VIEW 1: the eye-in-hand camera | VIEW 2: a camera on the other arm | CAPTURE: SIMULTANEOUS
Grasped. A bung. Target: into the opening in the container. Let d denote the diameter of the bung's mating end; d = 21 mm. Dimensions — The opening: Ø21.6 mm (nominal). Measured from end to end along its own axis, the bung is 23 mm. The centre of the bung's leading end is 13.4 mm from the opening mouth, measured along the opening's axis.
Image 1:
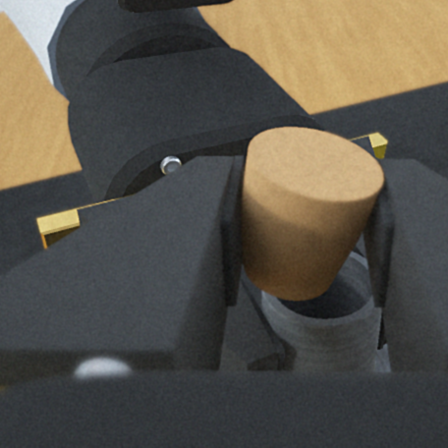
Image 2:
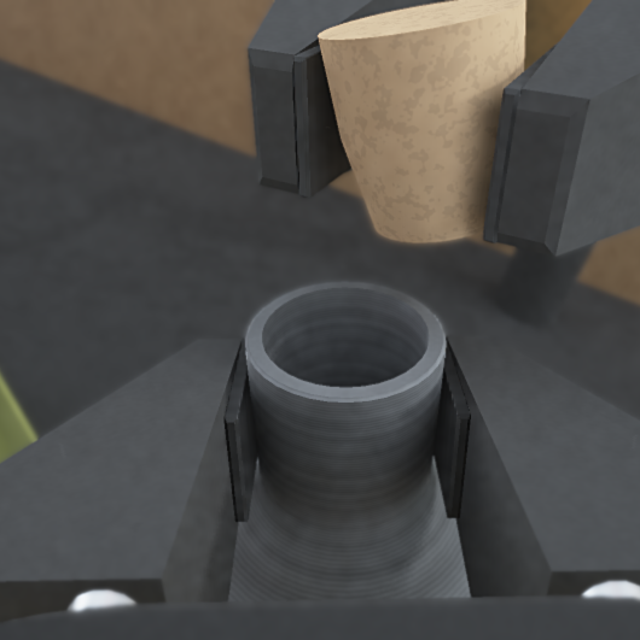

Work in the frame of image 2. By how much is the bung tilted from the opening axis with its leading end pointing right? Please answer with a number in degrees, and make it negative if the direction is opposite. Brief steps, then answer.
Leading end at (439, 215)
20 mm back along its center line: (421, 44)
If it were straight, that would be at (455, 46)
The difference has a component of 32.3 px left
At about 9.27 px/mm, that's 32.3 / 9.27 = 3.5 mm
Its back end leans asin(3.5 / 20) = 10° that way, so its leading end points right
=> 10

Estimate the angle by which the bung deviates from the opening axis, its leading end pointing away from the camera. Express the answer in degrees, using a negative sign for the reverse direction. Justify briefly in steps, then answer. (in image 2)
If it were straight, the bung would be seen about 64° from end-on
It's seen about 69° from end-on
Its back end leans 69 - 64 = 5° farther from the camera, so its leading end points closer to the camera
=> -5

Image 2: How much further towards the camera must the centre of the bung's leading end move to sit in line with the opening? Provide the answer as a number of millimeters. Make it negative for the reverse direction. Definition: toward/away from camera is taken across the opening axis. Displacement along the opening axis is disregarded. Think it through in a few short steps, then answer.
Image 2: leading end at (439, 215), opening at (345, 332)
Image 1: leading end at (288, 267), opening at (322, 281)
Let g be the gap along the axis, d the offset away from image 2's camera, and s the offset to the right in image 2
s ≈ 11.1 mm
In image 2 it looks 14.7 mm out along the axis: 0.8 g + 0.59 d - 0.05 s = 14.7
In image 1 it looks 2.3 mm out along the axis: 0.75 g - 0.58 d - 0.31 s = 2.3
Solving: g = 13.5 mm, d = 7.6 mm
=> 7.6

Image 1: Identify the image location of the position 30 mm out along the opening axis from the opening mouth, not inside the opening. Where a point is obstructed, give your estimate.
(328, 157)

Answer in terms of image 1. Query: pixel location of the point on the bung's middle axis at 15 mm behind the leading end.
(306, 199)

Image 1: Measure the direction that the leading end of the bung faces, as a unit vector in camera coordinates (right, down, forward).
[-0.22, 0.84, 0.49]

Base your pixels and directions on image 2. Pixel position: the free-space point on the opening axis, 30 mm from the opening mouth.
(345, 97)

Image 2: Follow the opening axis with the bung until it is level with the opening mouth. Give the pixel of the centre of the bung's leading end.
(430, 304)

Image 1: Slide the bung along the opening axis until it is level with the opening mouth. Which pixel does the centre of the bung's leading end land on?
(287, 321)

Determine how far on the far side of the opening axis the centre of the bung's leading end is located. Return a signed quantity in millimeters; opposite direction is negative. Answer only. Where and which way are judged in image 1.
-11.6

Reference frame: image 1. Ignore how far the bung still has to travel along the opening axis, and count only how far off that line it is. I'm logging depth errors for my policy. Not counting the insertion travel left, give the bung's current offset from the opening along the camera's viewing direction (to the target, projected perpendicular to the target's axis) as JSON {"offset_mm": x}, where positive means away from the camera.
{"offset_mm": -11.6}

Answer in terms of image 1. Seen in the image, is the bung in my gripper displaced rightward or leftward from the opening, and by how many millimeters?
Leftward, 6.8 mm

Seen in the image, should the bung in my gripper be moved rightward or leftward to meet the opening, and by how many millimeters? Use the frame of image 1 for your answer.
Rightward, 6.8 mm
